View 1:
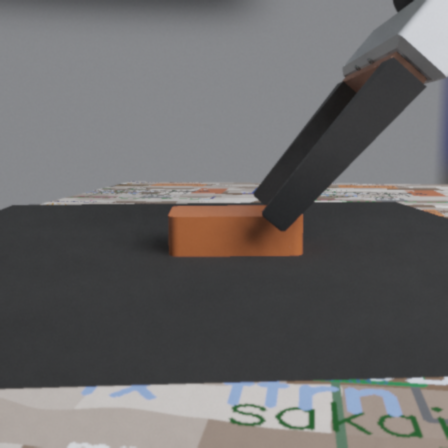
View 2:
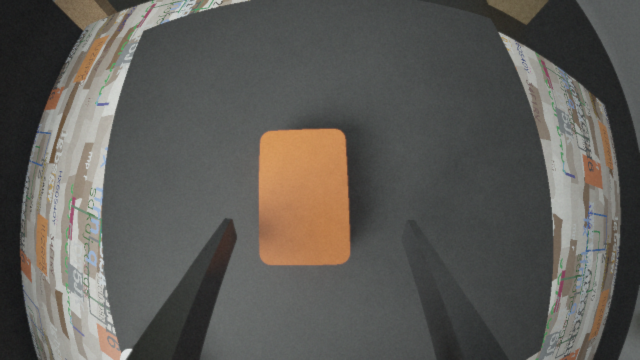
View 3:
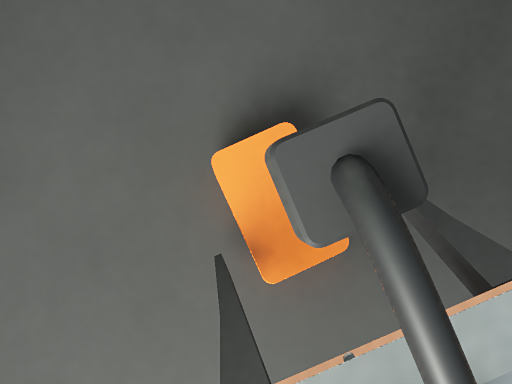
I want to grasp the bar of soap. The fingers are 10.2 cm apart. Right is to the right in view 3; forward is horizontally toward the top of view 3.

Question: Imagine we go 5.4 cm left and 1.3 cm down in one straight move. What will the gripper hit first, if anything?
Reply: The bar of soap
